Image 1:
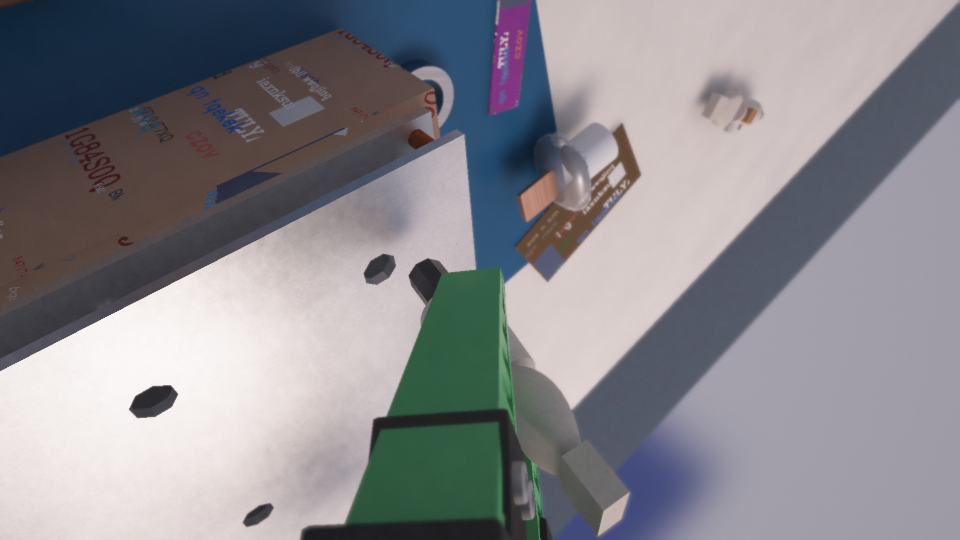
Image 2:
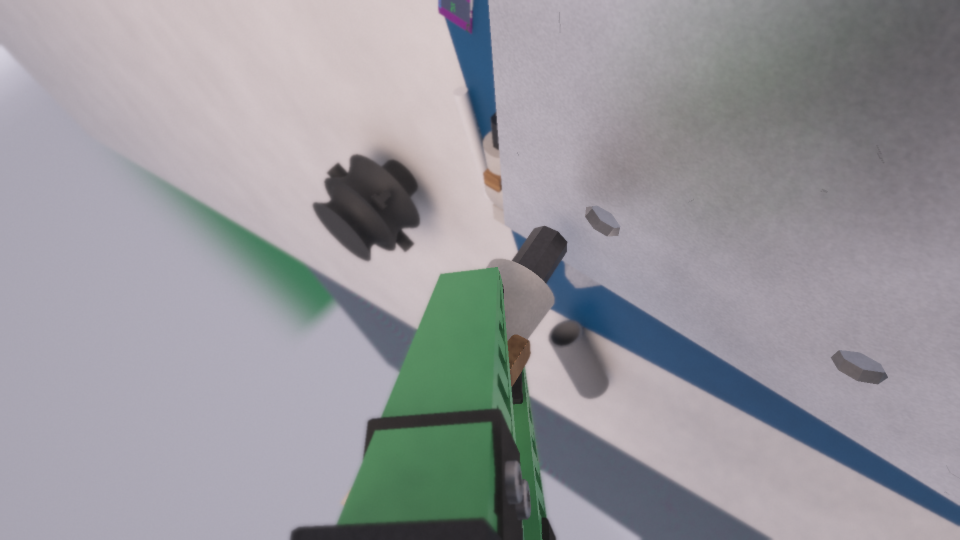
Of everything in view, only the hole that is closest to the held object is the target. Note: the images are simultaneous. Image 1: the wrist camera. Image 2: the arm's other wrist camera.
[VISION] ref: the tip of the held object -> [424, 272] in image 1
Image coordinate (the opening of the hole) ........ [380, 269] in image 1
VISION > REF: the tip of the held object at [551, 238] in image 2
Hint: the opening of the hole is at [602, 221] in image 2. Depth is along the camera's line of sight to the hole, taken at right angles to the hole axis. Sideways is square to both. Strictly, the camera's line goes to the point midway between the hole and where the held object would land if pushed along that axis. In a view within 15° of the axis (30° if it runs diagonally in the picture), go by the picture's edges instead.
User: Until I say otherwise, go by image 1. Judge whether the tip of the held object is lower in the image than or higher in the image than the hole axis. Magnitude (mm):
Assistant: higher, 7.4 mm
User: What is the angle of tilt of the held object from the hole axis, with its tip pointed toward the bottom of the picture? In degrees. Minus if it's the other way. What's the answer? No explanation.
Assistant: -7
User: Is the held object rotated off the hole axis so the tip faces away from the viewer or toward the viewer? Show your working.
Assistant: If it were straight, the held object would be seen about 53° from end-on
It's seen about 51° from end-on
Its rear end leans 53 - 51 = 2° toward the viewer, so its tip points away from the viewer
=> away
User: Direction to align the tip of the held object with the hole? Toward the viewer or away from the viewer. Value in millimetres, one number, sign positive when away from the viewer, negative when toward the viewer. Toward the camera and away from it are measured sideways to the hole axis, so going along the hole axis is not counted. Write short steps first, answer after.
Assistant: Image 1: tip at [424, 272], hole at [380, 269]
Image 2: tip at [551, 238], hole at [602, 221]
Let g be the gap along the axis, d the offset away from image 1's camera, and s the offset downward in image 1
s ≈ -7.4 mm
In image 1 it looks 8.0 mm out along the axis: 0.76 g + 0.65 d + 0.02 s = 8.0
In image 2 it looks 10.4 mm out along the axis: 0.85 g - 0.41 d - 0.33 s = 10.4
Solving: g = 9.9 mm, d = 1.0 mm
=> -1.0
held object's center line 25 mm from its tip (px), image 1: [477, 340]
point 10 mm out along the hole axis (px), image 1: [401, 291]
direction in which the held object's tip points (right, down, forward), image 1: [-0.53, -0.61, 0.59]
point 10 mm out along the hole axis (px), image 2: [577, 250]
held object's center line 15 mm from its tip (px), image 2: [518, 287]
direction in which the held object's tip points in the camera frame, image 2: [0.53, -0.74, 0.40]
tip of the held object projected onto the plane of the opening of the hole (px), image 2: [575, 211]
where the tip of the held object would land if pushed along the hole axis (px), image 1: [402, 251]
